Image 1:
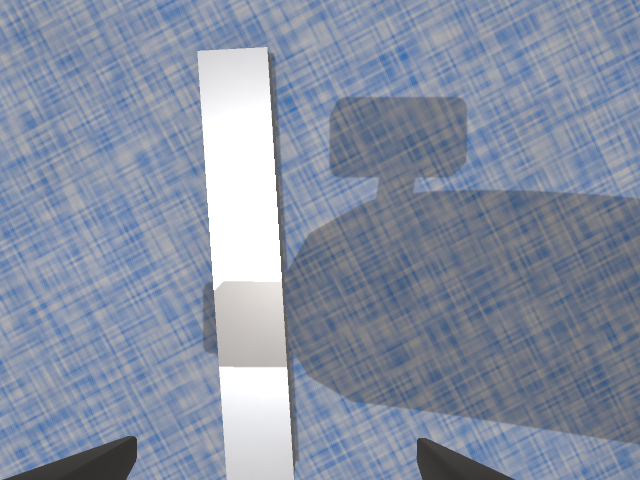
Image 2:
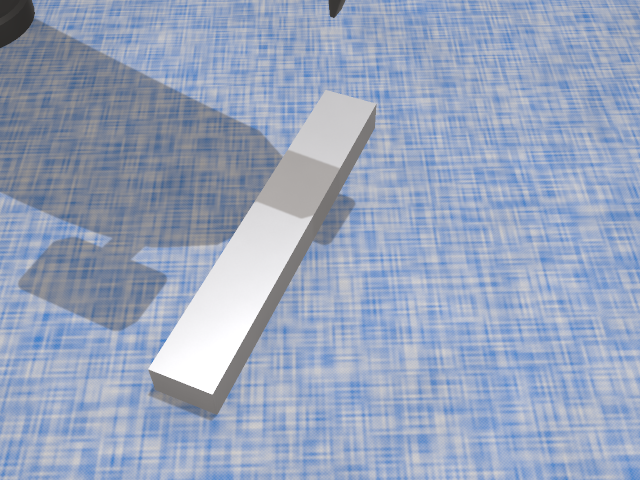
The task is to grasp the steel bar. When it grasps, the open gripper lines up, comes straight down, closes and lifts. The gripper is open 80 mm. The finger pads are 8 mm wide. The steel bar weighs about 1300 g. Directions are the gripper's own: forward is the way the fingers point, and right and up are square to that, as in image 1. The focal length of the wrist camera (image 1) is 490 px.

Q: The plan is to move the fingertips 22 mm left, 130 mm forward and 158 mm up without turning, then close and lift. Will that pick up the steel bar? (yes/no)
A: no

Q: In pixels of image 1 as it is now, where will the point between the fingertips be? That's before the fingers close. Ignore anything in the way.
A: (257, 44)
